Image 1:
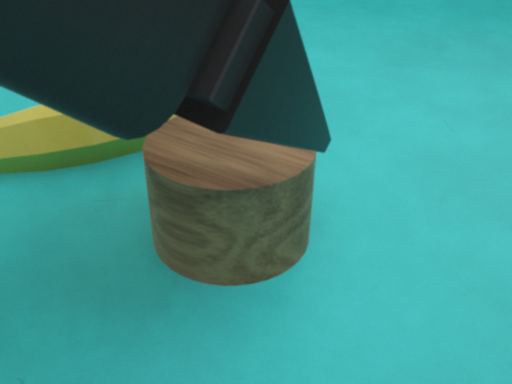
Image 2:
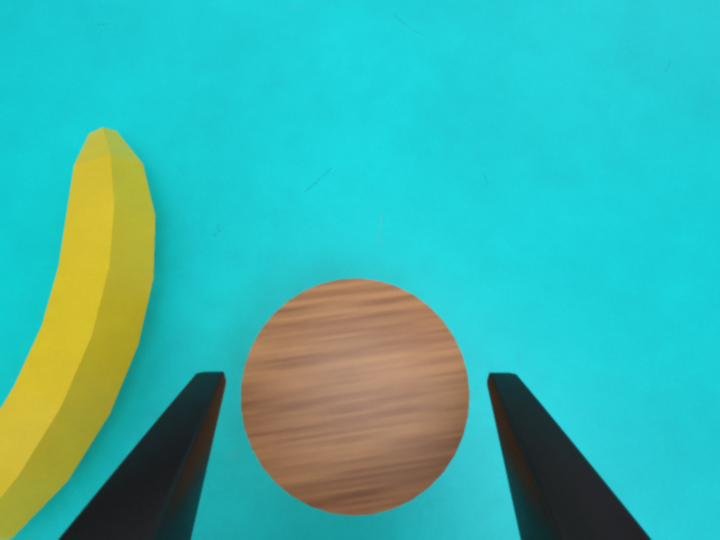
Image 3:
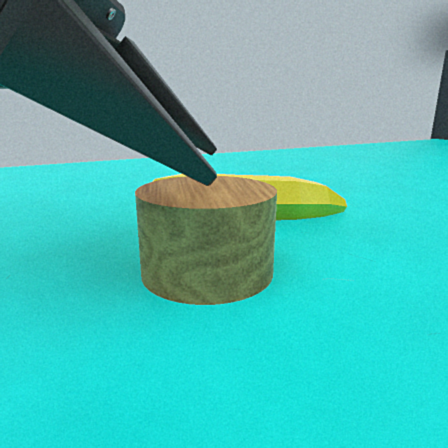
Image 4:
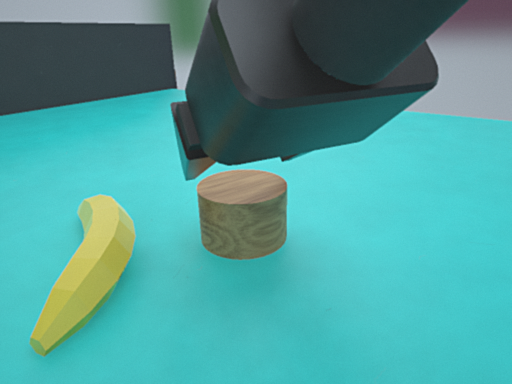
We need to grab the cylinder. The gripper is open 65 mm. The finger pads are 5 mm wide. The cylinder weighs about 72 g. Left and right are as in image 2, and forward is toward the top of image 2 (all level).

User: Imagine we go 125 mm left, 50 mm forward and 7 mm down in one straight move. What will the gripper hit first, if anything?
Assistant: Nothing
